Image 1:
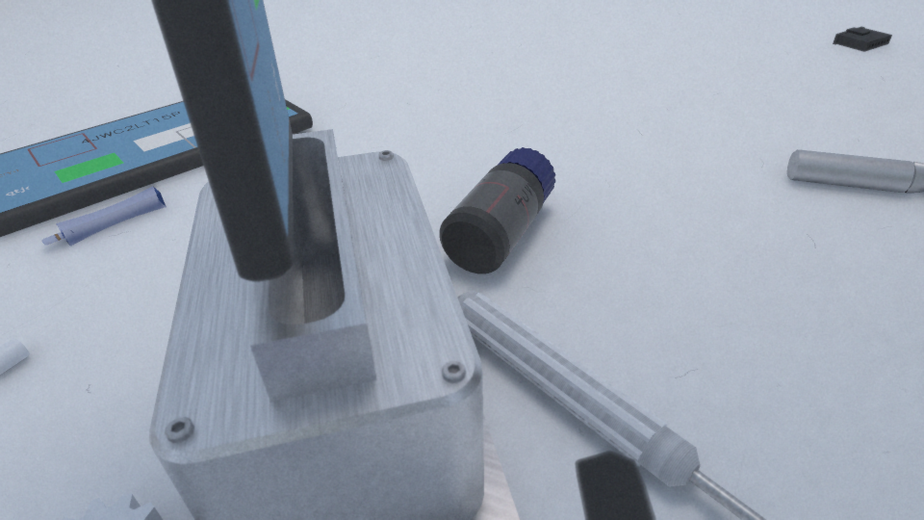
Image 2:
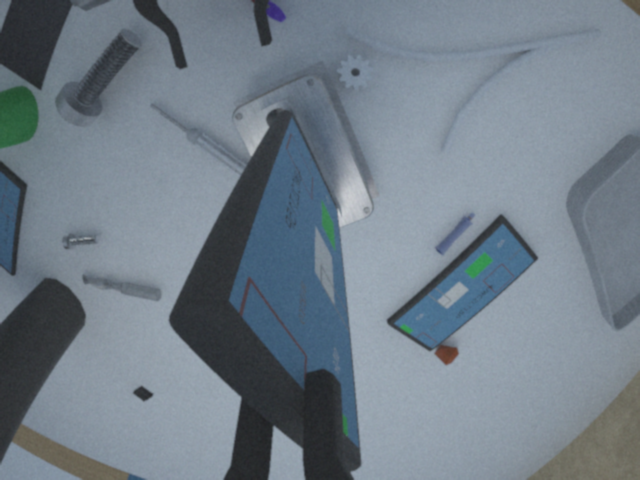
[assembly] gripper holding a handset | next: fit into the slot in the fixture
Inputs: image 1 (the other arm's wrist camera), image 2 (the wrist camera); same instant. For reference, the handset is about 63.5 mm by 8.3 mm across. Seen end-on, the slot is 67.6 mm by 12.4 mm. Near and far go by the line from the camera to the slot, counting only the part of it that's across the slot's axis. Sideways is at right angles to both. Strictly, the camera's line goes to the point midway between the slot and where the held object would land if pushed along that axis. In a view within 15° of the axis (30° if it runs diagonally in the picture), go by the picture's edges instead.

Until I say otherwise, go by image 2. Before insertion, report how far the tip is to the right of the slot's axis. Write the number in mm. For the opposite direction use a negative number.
4

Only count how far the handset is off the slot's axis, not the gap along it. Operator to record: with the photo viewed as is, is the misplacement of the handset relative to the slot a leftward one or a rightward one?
Rightward

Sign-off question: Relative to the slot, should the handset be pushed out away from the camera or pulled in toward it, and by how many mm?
Out away from the camera, 3 mm

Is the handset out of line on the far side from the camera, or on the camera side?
On the camera side, 3 mm.

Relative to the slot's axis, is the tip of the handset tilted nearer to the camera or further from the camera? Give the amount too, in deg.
4° nearer

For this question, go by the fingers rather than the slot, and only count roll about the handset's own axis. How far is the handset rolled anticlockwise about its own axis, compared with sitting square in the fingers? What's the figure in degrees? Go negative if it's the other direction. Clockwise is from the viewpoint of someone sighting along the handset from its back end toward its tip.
0

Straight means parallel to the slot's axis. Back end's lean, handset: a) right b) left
a

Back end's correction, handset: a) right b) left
b
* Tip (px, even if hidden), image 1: [271, 192]
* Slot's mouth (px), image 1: [301, 210]
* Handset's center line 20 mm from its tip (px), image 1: [246, 90]
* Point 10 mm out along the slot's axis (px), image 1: [291, 165]
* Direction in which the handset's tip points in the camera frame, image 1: [0.05, 0.83, 0.55]
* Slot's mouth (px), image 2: [300, 166]
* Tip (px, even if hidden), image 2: [308, 165]
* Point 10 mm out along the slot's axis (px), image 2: [299, 171]
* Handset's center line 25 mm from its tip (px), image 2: [307, 184]
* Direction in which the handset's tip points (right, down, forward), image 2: [0.00, -0.53, 0.85]
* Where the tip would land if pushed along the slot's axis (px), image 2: [309, 163]
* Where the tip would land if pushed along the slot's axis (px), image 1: [277, 213]

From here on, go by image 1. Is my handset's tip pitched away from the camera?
No.

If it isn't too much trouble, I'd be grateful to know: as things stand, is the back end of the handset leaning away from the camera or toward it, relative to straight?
Away

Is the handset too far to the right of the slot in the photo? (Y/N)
N

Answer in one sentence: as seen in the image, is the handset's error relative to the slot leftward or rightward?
Its error is leftward.
